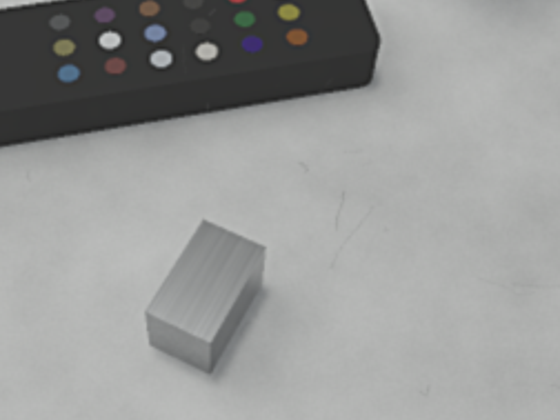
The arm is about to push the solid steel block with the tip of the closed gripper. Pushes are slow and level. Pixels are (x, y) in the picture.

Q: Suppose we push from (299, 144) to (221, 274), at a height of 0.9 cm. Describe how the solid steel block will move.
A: It slides along with almost no turn.
